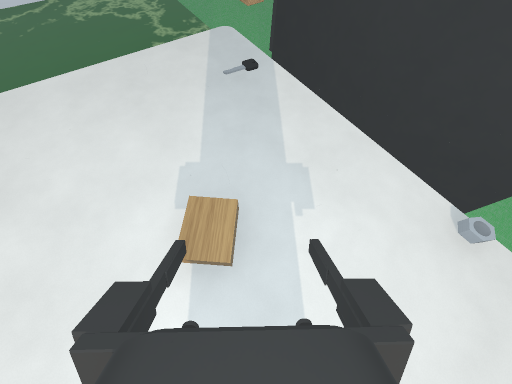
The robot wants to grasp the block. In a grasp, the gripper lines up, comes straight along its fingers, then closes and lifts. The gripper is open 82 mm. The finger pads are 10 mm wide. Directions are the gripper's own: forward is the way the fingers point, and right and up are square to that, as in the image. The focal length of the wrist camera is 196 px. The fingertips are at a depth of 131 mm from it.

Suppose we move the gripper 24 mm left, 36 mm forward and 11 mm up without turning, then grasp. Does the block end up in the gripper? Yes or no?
Yes
